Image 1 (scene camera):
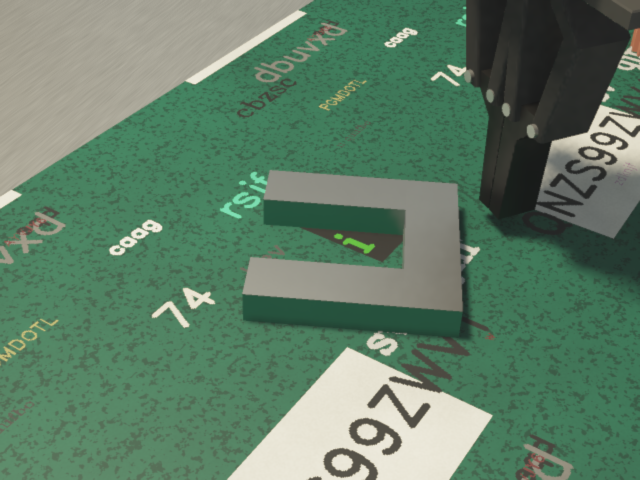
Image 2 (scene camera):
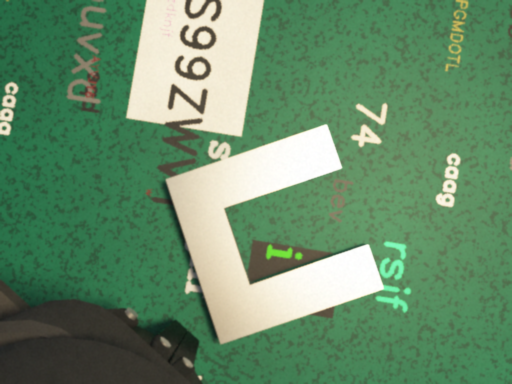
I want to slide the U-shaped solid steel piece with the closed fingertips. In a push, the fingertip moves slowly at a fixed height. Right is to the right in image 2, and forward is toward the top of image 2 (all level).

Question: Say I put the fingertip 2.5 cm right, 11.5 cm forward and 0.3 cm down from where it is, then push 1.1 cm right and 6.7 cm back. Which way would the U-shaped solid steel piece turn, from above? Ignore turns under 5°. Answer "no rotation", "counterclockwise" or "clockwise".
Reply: no rotation
